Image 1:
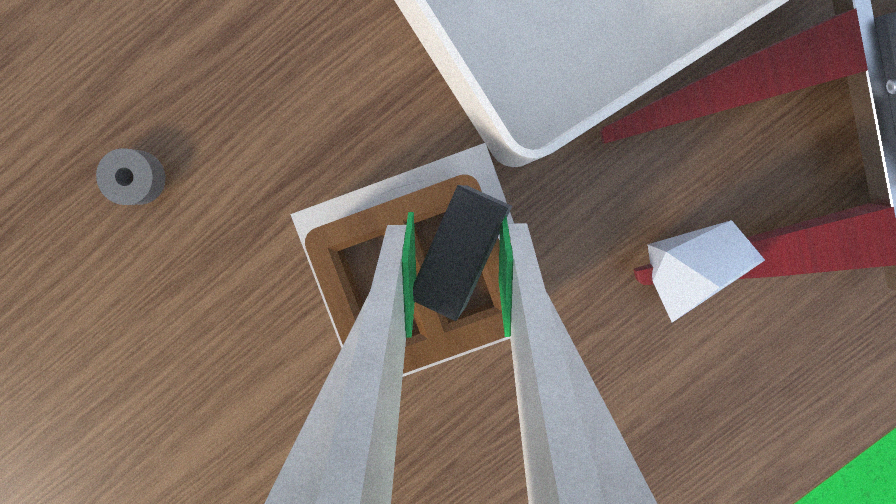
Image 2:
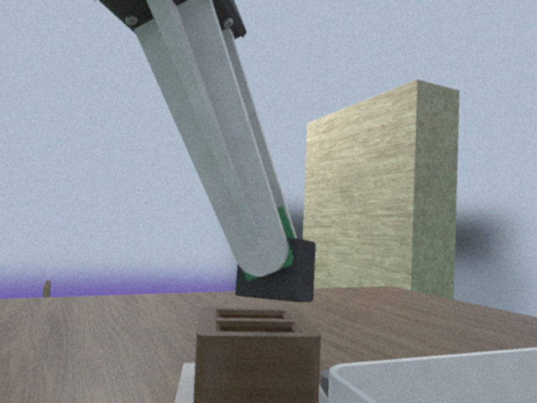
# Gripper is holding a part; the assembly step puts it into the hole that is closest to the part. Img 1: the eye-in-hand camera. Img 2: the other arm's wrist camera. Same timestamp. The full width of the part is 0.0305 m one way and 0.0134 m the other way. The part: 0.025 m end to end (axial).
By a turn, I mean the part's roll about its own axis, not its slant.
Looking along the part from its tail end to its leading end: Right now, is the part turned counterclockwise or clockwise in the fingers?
clockwise
